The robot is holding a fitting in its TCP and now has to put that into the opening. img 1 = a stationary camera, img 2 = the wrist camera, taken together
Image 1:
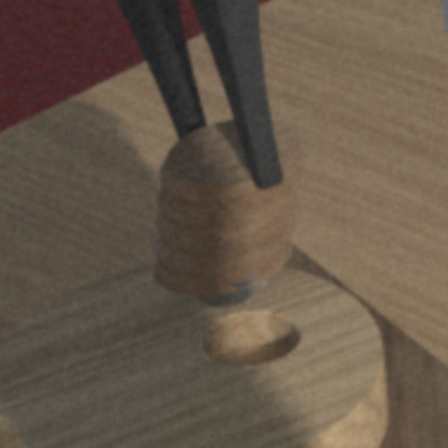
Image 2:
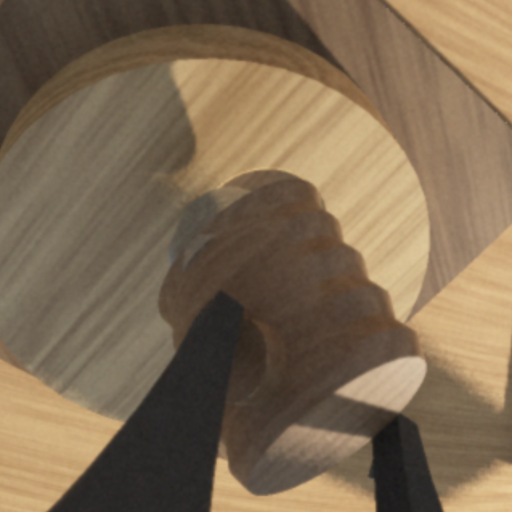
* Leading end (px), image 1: [220, 286]
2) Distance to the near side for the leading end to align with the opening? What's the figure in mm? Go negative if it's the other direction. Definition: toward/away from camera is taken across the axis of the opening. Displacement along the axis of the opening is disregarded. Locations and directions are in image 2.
-10.1
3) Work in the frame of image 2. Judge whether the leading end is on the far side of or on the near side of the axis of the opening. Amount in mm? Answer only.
Near side, 10.1 mm
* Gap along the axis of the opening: 10.0 mm
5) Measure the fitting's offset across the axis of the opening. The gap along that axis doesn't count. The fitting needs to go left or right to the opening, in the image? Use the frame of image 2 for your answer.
Right
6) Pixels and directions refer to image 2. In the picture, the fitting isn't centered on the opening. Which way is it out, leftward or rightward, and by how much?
Leftward, 9.0 mm
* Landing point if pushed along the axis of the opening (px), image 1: [224, 317]
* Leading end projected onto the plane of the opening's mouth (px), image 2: [214, 192]
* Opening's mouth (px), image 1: [250, 337]
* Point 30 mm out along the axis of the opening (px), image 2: [288, 315]
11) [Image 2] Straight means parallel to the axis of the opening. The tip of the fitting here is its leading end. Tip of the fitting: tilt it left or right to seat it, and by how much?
Right by 13°
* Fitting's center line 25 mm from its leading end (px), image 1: [226, 221]
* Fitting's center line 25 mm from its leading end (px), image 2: [268, 315]
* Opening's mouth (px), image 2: [264, 223]
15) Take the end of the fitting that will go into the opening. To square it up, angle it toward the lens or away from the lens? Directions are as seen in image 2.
Away from the lens
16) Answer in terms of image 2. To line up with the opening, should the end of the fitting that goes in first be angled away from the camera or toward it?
away
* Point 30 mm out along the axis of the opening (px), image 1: [238, 242]
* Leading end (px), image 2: [218, 219]
